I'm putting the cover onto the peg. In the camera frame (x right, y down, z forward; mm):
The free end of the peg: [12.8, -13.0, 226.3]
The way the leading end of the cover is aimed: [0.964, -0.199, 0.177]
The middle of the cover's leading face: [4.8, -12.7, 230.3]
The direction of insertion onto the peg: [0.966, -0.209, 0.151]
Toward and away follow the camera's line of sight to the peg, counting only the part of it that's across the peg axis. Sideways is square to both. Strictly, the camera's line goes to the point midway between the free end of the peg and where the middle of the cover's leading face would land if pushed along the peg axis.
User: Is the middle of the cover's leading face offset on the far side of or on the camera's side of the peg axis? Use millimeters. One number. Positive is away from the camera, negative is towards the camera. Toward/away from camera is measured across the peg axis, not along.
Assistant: +5.2
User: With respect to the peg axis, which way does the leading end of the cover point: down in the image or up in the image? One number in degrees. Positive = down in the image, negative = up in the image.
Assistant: +1
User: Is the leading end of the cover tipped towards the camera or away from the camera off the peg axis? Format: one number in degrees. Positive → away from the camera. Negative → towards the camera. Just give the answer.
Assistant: +2
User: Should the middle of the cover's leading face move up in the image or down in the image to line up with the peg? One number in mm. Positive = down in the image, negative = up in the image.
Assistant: +1.2
